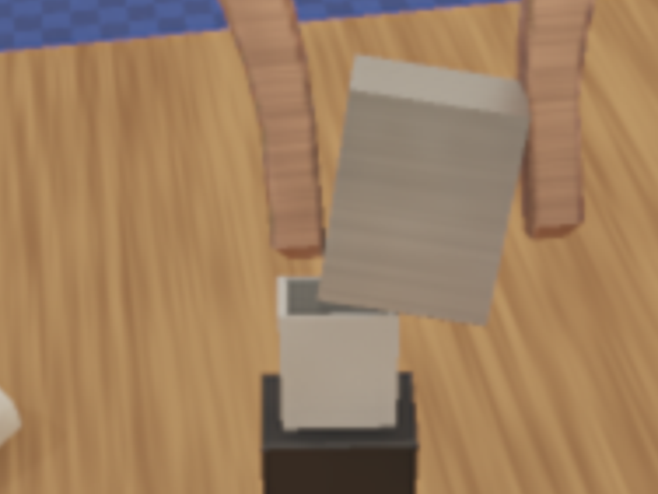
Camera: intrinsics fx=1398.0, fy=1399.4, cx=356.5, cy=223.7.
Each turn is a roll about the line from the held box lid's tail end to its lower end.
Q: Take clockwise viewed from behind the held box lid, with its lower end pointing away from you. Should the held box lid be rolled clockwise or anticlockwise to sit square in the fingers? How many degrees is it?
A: 7° anticlockwise
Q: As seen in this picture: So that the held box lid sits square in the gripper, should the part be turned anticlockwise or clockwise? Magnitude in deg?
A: 7° anticlockwise
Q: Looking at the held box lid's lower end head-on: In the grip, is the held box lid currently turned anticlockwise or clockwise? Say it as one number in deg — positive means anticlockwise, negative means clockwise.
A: 7
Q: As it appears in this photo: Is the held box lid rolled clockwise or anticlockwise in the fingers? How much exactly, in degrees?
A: 7° clockwise
